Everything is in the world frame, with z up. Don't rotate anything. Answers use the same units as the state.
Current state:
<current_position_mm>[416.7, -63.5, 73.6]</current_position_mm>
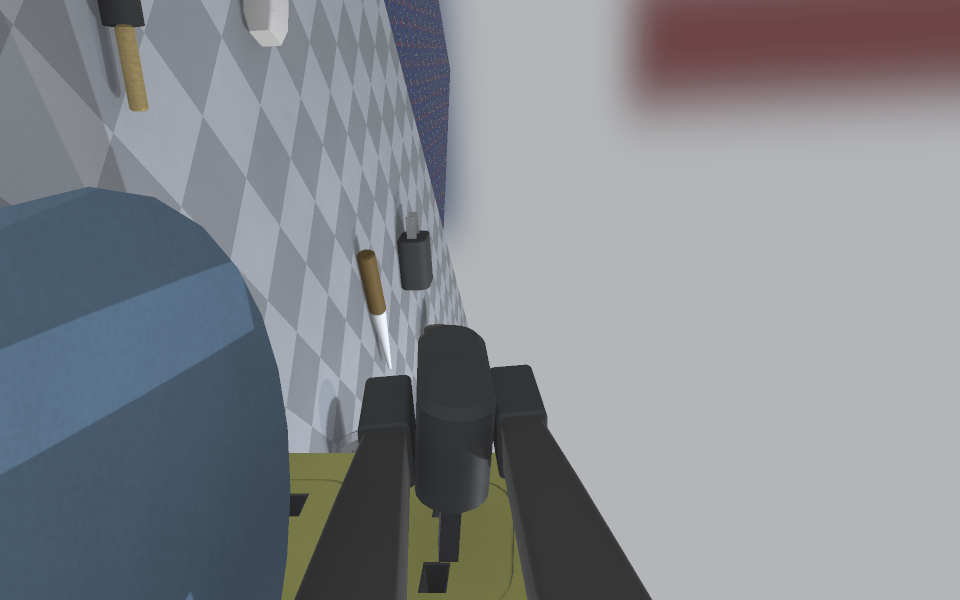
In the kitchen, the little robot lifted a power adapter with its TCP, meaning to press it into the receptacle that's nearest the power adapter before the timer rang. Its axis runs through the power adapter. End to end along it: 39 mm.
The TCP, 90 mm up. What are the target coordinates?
[416.7, -63.5, 163.6]
